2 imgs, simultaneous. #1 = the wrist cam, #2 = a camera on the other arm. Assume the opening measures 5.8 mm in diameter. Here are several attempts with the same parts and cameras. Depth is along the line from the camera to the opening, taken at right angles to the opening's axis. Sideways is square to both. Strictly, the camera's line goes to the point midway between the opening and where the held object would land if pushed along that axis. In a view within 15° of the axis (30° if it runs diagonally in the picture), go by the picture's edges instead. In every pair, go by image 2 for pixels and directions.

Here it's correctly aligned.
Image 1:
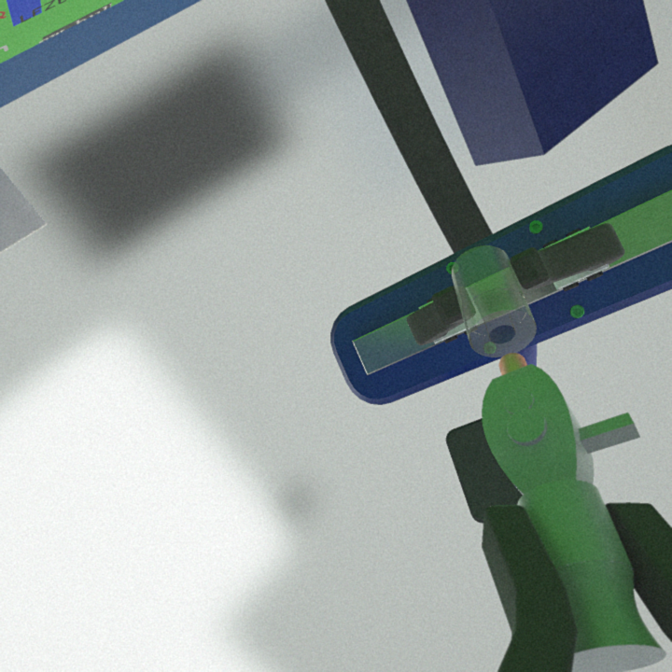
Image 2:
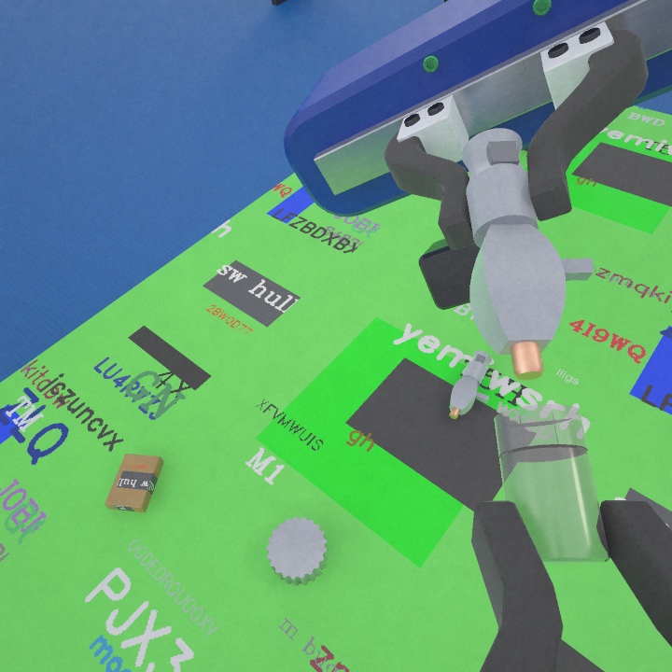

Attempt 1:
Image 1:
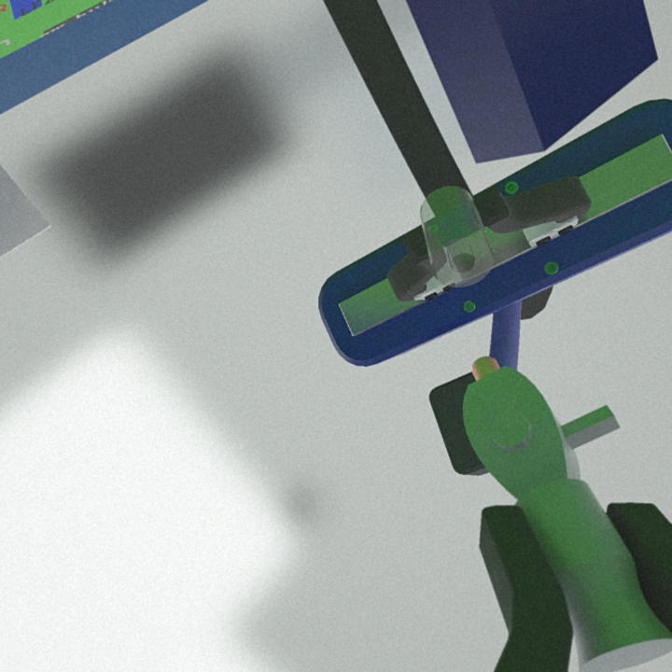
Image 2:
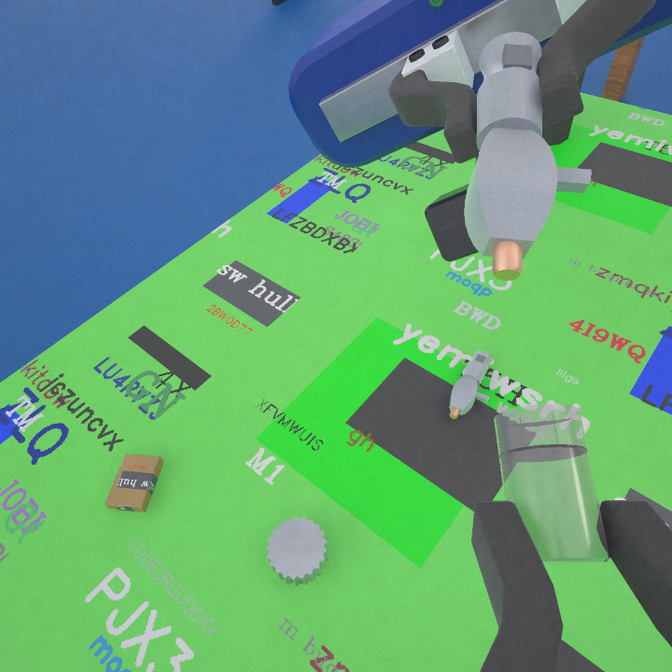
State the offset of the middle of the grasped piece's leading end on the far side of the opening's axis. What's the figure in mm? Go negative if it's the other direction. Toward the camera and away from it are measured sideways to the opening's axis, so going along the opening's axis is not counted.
-7

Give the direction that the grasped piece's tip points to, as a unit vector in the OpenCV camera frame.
[-0.13, 0.93, -0.35]

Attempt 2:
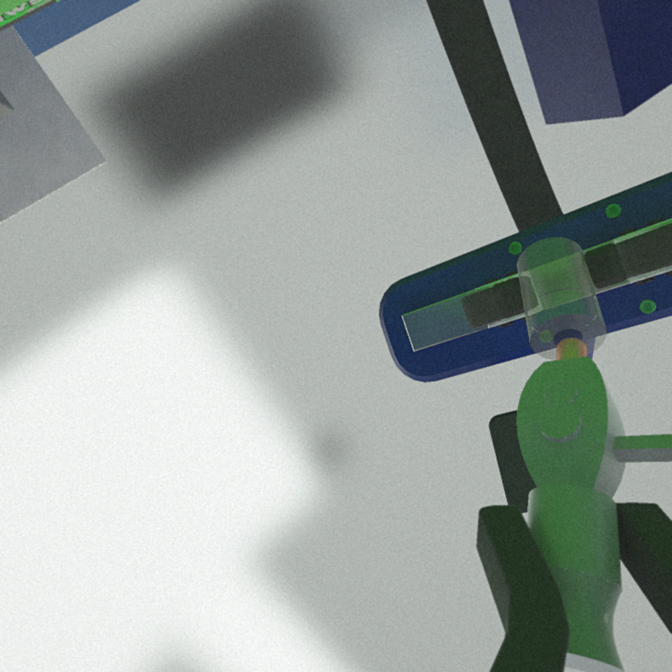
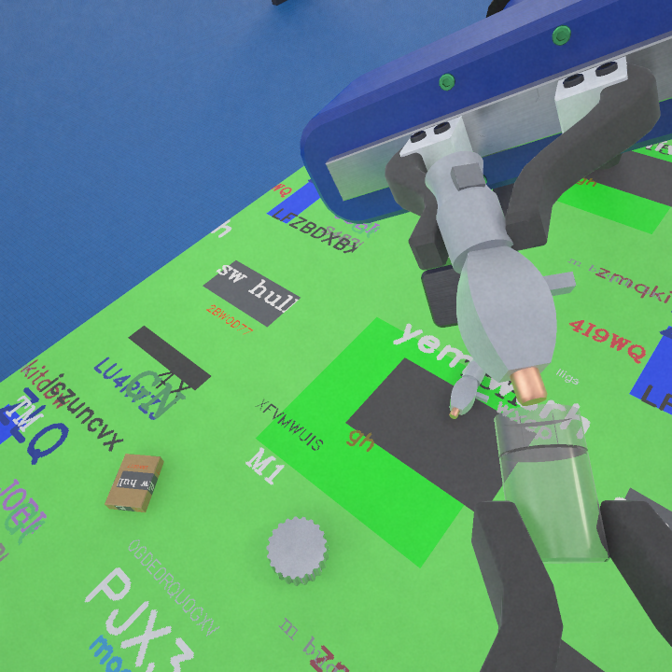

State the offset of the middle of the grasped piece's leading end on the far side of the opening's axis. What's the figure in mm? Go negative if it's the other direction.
+2

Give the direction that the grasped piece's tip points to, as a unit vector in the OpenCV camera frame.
[0.18, 0.89, -0.41]

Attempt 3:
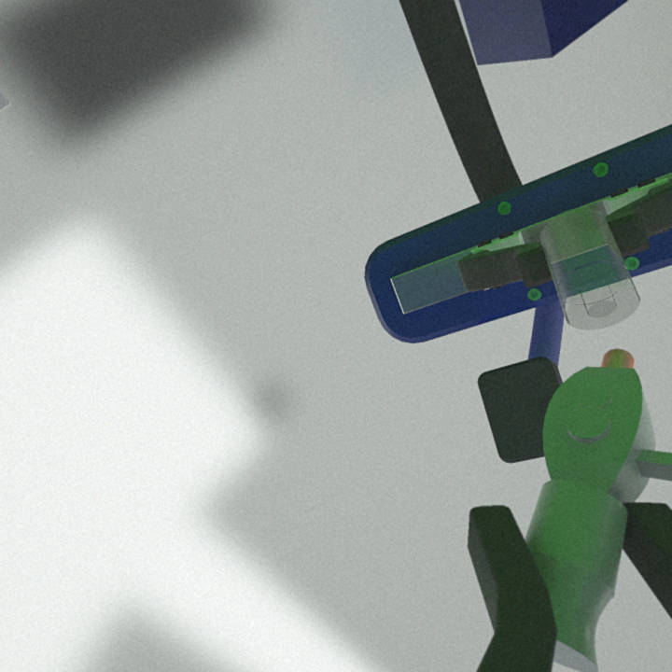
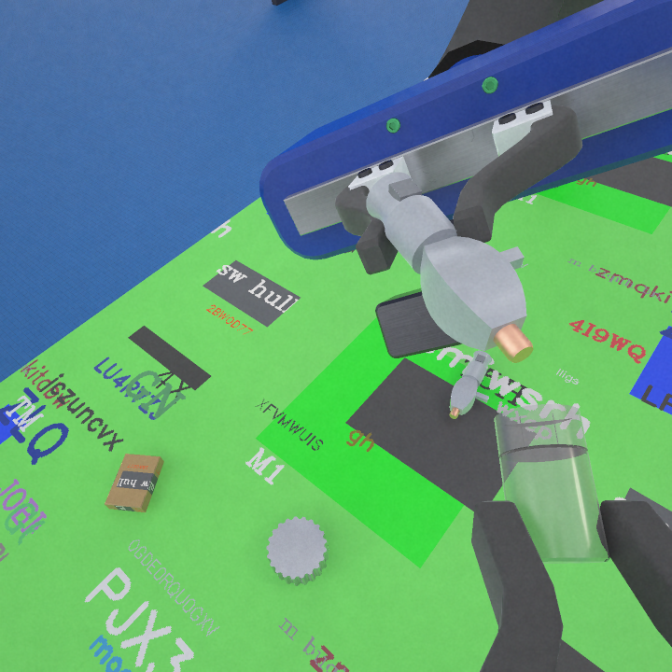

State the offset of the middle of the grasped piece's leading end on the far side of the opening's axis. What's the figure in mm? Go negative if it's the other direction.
+1

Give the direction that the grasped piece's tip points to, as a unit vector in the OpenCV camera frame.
[0.40, 0.71, -0.58]

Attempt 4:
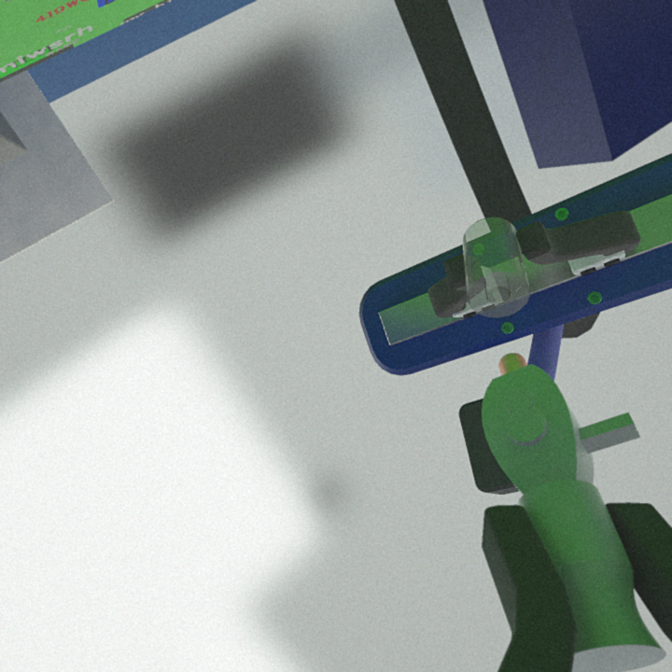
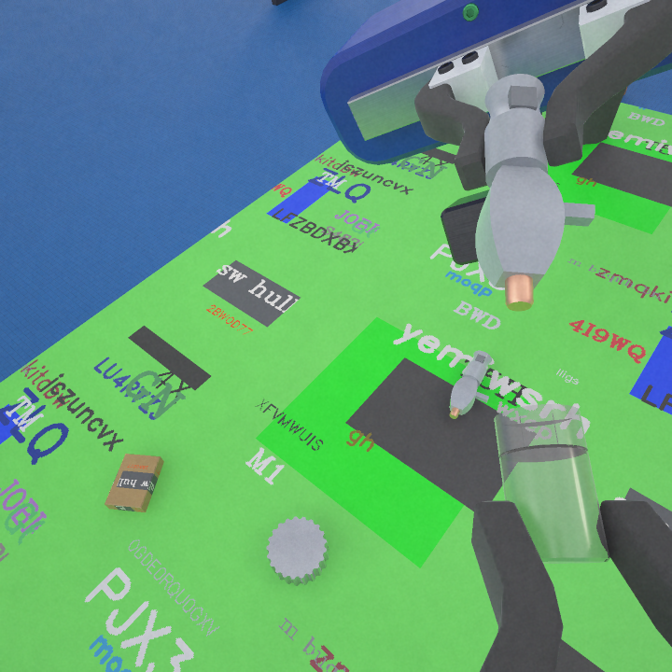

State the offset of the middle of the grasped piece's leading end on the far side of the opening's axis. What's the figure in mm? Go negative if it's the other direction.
+2

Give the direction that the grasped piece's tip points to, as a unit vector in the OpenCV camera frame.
[-0.10, 0.93, -0.36]

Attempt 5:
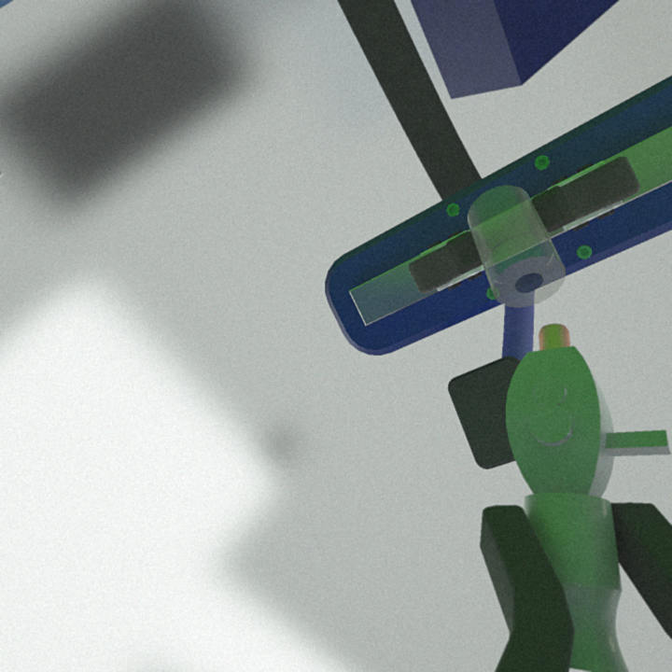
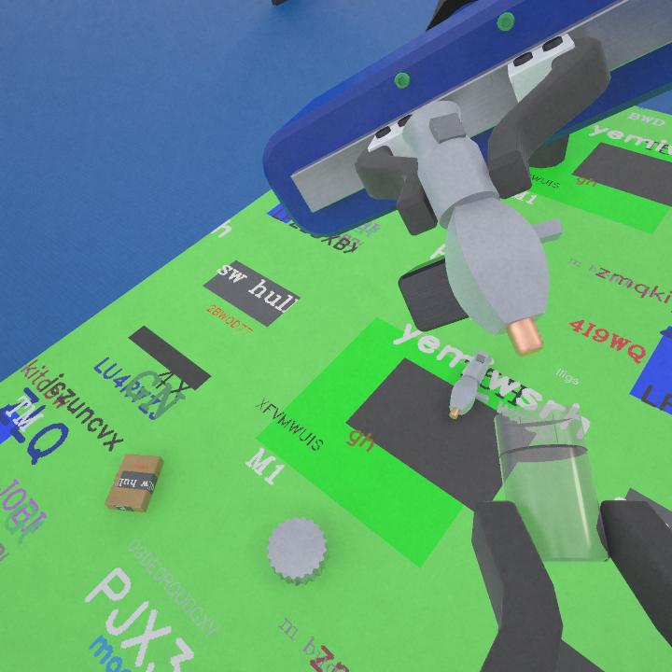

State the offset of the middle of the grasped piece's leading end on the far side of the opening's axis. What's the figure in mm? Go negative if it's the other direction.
-1

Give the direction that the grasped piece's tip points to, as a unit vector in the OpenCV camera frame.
[0.28, 0.90, -0.32]
